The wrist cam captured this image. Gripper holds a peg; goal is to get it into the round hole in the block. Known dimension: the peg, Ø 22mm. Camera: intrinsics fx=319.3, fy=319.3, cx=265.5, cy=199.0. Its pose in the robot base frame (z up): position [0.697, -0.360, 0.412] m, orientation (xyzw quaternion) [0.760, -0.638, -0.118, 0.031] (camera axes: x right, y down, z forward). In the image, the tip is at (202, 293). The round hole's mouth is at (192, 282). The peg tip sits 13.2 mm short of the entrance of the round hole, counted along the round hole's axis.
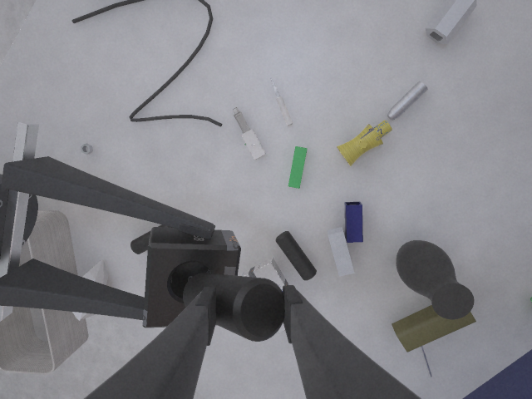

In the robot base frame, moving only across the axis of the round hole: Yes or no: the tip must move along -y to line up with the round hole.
No
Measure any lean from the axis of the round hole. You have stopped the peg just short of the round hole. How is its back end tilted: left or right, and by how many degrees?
Right, 17°
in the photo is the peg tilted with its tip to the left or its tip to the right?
left
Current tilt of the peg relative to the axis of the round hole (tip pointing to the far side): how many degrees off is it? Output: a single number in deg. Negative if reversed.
23
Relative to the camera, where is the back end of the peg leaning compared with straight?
Toward the camera
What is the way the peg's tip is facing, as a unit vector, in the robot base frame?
[-0.43, 0.54, -0.73]
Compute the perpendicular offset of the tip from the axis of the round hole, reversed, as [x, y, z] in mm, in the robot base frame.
[-0.8, 4.2, 1.9]
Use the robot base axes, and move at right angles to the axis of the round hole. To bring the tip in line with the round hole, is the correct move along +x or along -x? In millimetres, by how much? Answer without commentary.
-x, 0.8 mm
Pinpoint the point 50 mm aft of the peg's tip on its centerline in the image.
(241, 304)
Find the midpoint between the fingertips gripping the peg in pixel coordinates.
(249, 304)
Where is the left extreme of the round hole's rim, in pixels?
(170, 286)
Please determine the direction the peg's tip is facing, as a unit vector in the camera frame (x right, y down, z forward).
[-0.49, 0.17, 0.85]
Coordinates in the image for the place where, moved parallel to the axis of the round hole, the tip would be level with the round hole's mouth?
(200, 281)
